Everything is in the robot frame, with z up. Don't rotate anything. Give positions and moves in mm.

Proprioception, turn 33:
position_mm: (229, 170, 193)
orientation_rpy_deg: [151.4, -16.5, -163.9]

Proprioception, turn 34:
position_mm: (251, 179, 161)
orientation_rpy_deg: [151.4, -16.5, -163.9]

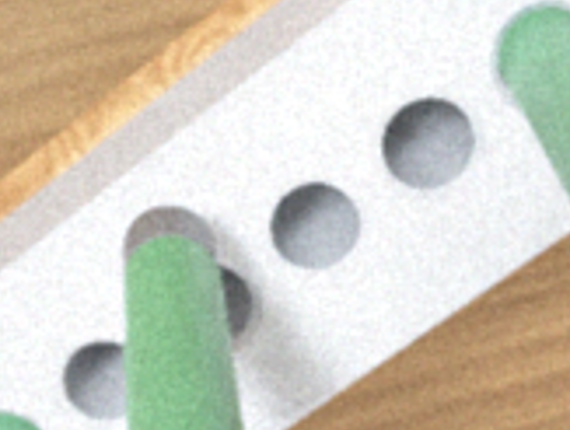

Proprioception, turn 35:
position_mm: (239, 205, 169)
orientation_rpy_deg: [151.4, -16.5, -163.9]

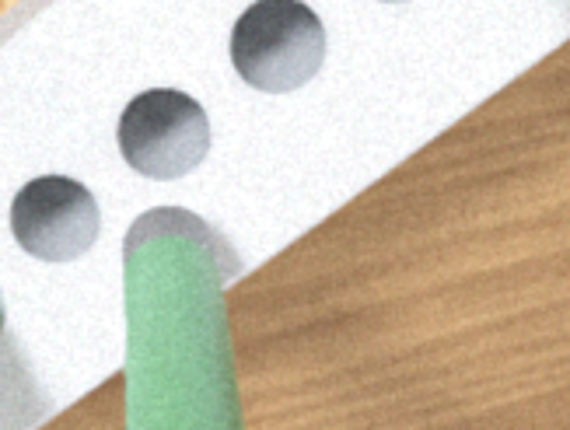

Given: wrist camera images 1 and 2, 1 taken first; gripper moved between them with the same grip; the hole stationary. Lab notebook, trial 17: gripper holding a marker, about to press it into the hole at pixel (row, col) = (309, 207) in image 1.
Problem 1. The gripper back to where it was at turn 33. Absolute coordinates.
(229, 170, 193)
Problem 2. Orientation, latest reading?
[151.4, -16.5, -163.9]
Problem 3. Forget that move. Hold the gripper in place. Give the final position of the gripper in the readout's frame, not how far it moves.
(239, 205, 169)
